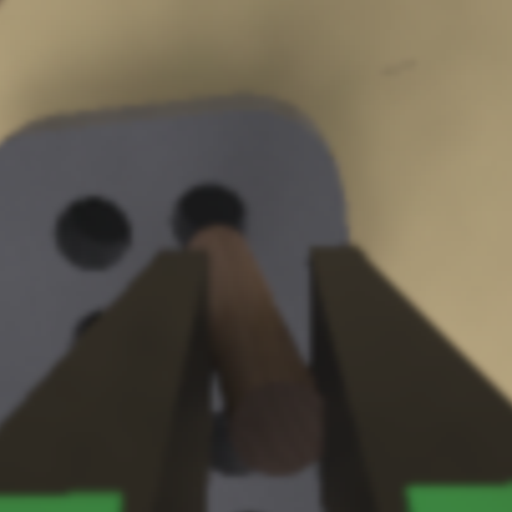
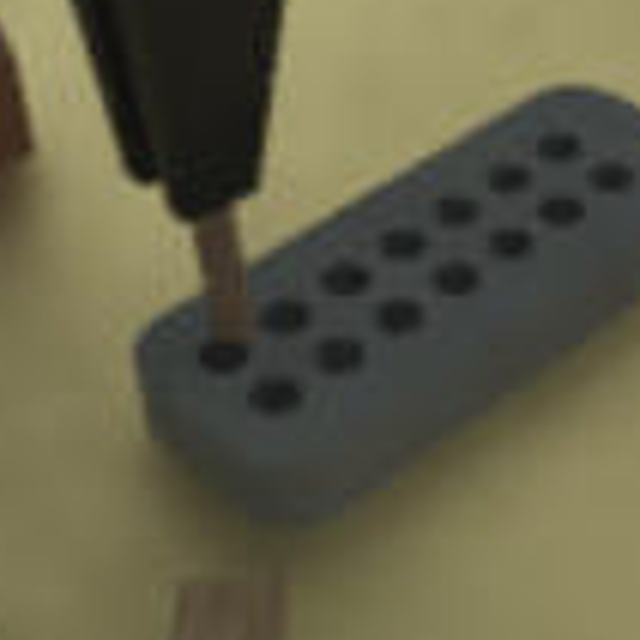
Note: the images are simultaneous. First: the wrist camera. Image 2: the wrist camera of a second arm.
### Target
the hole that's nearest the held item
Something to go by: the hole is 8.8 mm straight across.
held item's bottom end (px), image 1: (218, 258)
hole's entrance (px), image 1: (209, 221)
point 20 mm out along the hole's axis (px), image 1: (202, 271)
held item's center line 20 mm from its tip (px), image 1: (238, 313)
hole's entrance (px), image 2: (223, 355)
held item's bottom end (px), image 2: (235, 328)
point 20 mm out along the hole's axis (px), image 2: (210, 259)
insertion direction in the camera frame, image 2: [0.04, 0.75, 0.66]
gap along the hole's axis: 0.32 cm
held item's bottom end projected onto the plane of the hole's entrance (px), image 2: (237, 342)
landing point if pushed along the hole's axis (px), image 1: (219, 250)

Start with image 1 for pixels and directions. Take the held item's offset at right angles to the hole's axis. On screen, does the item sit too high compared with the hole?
No

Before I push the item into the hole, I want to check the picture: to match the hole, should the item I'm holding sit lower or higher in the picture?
higher

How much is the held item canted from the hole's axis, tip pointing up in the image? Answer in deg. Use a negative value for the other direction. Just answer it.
0

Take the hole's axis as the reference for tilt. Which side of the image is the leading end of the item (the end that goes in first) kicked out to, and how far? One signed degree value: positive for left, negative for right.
7°

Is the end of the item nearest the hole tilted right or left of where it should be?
left
